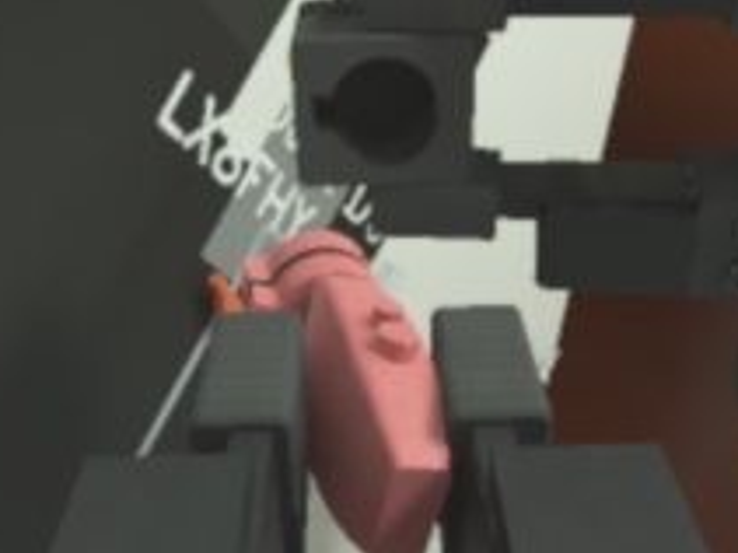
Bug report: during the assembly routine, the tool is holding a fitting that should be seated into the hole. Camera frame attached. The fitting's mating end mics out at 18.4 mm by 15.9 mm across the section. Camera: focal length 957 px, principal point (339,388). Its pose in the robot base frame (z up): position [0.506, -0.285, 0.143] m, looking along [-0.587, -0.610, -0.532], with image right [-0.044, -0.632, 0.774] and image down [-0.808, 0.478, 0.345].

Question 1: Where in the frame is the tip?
(310,272)

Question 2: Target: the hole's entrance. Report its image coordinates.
(384,113)

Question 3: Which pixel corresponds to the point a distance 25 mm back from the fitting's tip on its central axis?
(345,358)

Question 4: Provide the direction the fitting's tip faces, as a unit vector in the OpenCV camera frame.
[-0.20, -0.53, 0.83]

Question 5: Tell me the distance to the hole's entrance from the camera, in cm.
16.2 cm

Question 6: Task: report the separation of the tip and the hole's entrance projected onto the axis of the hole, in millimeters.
28.2

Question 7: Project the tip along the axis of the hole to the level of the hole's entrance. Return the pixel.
(316,199)

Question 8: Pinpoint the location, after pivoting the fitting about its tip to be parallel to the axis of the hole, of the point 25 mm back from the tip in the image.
(303,361)

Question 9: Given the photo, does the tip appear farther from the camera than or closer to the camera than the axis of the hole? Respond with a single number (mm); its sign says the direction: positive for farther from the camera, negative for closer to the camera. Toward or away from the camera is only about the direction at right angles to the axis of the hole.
14.8

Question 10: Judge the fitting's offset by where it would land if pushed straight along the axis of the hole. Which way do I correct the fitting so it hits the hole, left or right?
right

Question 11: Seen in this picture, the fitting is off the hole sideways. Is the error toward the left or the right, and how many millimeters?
Toward the left, 11.1 mm

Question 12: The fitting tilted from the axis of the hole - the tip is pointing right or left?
left

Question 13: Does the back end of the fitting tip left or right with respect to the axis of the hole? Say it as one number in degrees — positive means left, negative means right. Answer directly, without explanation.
-12.0

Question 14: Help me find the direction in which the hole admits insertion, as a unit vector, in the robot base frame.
[-0.05, -0.78, -0.62]

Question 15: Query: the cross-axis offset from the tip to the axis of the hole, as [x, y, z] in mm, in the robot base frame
[14.3, -7.9, 8.7]

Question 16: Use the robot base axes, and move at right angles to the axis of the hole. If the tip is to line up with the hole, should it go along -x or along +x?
+x

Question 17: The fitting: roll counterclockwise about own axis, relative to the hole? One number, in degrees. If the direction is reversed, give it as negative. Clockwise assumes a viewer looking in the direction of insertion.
-14.6

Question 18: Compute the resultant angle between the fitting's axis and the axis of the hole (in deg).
12.0
